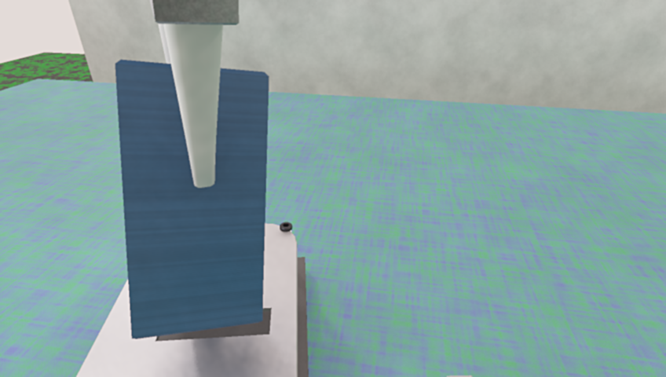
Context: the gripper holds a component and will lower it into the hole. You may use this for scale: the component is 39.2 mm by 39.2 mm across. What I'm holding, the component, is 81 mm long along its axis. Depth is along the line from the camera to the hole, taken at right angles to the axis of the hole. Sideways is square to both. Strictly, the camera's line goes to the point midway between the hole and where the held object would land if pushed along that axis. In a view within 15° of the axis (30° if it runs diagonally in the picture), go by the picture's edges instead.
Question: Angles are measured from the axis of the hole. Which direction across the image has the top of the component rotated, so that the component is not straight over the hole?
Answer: Right
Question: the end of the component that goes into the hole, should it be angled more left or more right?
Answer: right
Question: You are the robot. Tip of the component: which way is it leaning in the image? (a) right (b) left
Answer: b
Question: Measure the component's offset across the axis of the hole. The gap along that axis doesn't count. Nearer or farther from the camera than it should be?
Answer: nearer
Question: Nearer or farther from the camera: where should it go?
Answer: farther
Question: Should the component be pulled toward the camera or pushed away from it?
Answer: pushed
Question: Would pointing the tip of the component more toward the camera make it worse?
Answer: Yes
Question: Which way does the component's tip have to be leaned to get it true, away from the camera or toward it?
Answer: Away
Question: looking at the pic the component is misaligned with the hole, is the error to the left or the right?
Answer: to the left
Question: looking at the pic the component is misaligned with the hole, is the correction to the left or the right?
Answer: to the right
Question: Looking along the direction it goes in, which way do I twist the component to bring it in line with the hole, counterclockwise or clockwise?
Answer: Twist it 15° clockwise.
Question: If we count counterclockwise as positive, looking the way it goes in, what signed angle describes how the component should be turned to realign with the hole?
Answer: -15°
